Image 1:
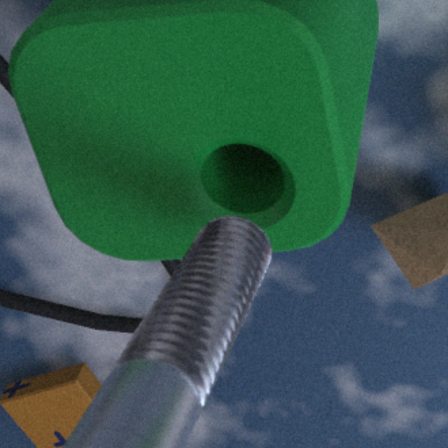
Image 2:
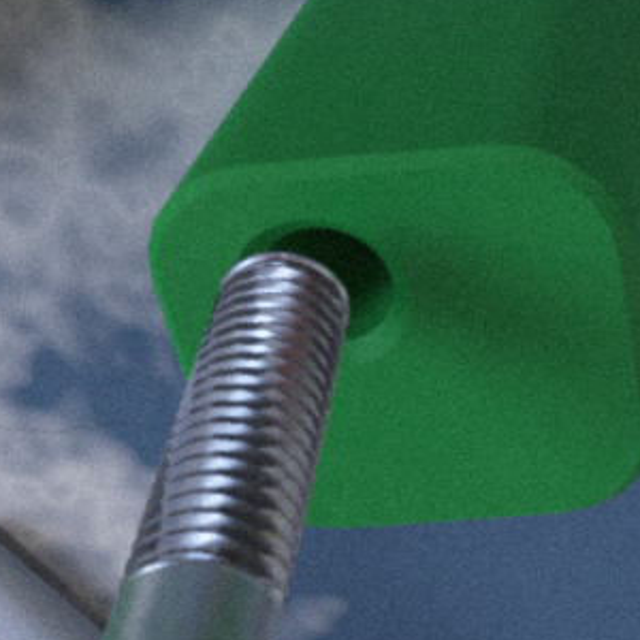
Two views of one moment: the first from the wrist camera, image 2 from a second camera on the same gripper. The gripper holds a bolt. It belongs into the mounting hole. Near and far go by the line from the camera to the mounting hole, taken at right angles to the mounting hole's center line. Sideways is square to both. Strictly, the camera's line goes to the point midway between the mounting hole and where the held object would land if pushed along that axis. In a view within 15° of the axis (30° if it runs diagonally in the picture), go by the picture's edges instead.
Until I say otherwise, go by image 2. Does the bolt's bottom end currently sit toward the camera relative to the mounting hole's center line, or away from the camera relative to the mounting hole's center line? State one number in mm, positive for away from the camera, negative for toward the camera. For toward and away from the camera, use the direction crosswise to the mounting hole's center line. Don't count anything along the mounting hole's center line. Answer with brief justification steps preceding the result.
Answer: Image 2: leading end at [286, 299], mounting hole at [321, 296]
Image 1: leading end at [235, 247], mounting hole at [240, 186]
Let g be the gap along the axis, d the offset away from image 2's camera, and s the offset to the right in image 2
s ≈ -2.8 mm
In image 2 it looks 1.5 mm out along the axis: 0.58 g + 0.82 d + 0.01 s = 1.5
In image 1 it looks 9.1 mm out along the axis: 0.58 g - 0.81 d - 0.09 s = 9.1
Solving: g = 9.0 mm, d = -4.5 mm
=> -4.5
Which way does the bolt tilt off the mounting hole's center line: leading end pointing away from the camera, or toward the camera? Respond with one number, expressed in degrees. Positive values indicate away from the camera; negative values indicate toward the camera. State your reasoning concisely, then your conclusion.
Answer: Leading end at [286, 299]
30 mm back along its center line: [216, 550]
If it were straight, that would be at [181, 513]
The difference has a component of 25.0 px away from the camera
At about 9.87 px/mm, that's 25.0 / 9.87 = 2.5 mm
Its tail end leans asin(2.5 / 30) = 5° that way, so its leading end points toward the camera
=> -5
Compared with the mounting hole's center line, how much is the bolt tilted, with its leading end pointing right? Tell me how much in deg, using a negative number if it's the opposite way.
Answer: -7
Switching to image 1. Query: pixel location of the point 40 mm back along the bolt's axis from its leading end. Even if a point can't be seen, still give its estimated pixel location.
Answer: [139, 423]
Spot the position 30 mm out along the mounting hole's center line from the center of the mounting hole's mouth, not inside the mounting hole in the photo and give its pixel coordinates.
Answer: [195, 313]
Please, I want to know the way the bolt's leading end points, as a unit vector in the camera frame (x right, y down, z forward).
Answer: [0.06, -0.39, 0.92]
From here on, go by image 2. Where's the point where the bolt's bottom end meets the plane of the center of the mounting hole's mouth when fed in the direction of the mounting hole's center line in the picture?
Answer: [310, 250]
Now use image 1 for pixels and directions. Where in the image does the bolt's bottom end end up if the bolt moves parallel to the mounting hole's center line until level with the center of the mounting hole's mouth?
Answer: [246, 213]
